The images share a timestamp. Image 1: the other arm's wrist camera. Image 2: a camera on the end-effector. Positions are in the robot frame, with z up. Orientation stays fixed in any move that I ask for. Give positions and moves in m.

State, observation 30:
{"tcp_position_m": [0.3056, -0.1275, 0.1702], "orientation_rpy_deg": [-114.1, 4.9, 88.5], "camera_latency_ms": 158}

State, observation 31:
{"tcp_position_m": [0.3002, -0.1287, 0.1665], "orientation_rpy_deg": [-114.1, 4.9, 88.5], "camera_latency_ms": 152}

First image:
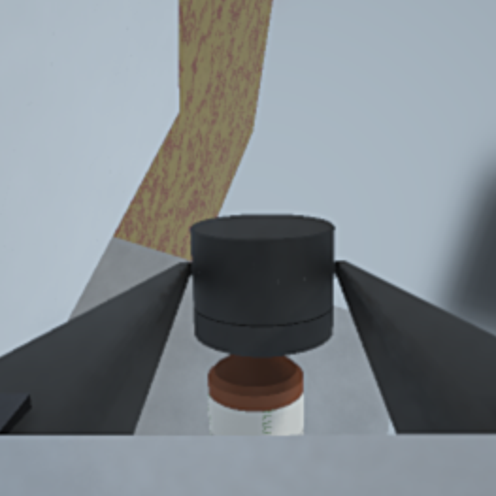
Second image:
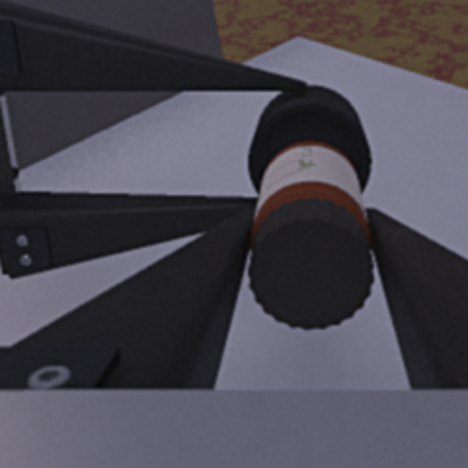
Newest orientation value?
[-114.1, 4.9, 88.5]
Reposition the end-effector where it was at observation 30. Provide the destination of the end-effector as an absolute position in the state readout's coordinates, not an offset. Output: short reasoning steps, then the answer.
Now at [0.3002, -0.1287, 0.1665]
Move by [0.0054, 0.0012, 0.0037]
x: 0.3002 + 0.0054 = 0.3056
y: -0.1287 + 0.0012 = -0.1275
z: 0.1665 + 0.0037 = 0.1702
Final answer: [0.3056, -0.1275, 0.1702]
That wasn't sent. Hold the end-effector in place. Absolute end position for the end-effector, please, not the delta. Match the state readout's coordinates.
[0.3002, -0.1287, 0.1665]
